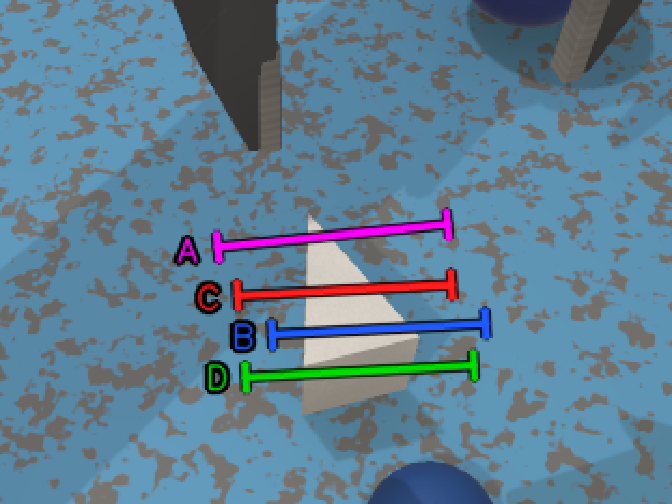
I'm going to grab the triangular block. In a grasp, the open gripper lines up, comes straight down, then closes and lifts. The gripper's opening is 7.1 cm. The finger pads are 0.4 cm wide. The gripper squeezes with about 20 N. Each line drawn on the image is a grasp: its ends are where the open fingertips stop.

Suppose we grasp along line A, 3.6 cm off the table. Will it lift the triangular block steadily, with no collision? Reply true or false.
false
